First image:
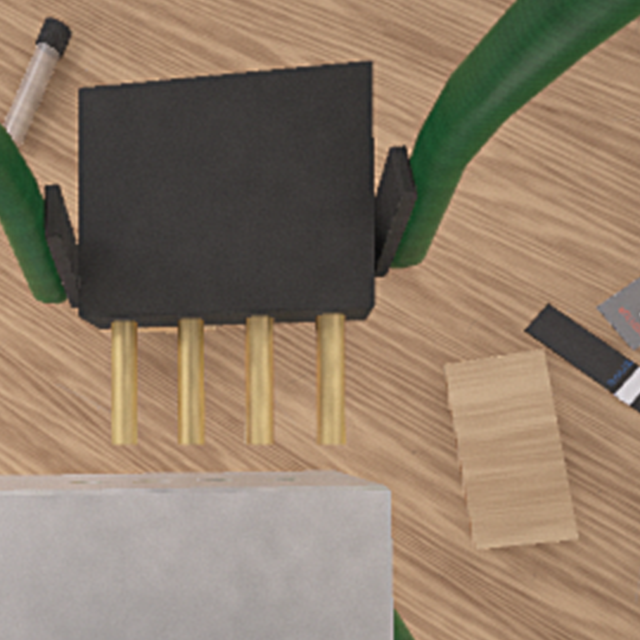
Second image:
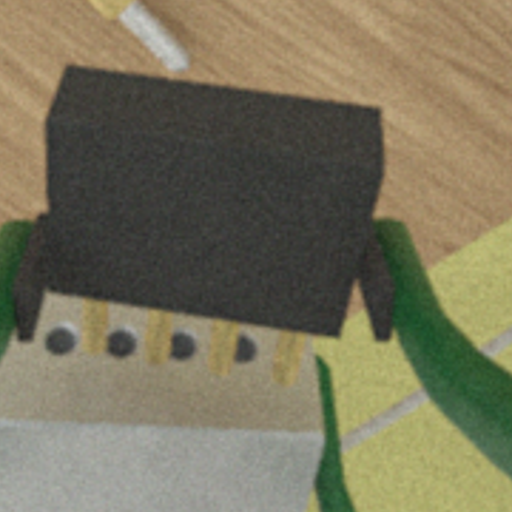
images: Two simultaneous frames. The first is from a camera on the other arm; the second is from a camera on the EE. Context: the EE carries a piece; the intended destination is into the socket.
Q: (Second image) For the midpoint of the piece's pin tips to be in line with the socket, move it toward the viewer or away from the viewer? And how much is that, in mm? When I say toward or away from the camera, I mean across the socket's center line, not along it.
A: 4.9 mm away

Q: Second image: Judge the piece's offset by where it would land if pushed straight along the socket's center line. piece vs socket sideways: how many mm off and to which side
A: 5.0 mm, right

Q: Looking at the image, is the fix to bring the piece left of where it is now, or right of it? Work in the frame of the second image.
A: The fix is to bring it left.

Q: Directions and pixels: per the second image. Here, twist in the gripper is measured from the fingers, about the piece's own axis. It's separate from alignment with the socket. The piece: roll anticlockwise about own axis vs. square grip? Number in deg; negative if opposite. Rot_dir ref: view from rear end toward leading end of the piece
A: -7

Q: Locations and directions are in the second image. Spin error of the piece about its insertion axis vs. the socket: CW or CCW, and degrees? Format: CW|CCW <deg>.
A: CW 7

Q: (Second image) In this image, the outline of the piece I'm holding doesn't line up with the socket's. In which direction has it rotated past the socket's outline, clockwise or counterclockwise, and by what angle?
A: Clockwise, 7°.

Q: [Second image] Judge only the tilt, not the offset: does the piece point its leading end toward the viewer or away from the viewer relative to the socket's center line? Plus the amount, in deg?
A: 1° toward

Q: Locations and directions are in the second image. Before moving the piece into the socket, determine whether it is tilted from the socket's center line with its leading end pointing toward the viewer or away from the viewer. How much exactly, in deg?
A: 1° toward
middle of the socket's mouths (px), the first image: (185, 480)
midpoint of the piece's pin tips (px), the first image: (225, 444)
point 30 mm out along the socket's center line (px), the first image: (181, 238)
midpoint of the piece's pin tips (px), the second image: (188, 359)
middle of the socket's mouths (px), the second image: (150, 342)
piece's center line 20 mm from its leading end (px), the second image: (200, 254)
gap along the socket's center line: 4.5 mm
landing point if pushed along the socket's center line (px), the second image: (186, 379)
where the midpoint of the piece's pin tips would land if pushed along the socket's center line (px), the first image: (225, 483)

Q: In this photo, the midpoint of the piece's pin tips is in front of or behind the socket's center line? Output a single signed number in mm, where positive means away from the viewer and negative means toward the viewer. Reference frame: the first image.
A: -5.1

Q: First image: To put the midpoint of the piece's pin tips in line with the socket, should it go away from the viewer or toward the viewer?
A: away
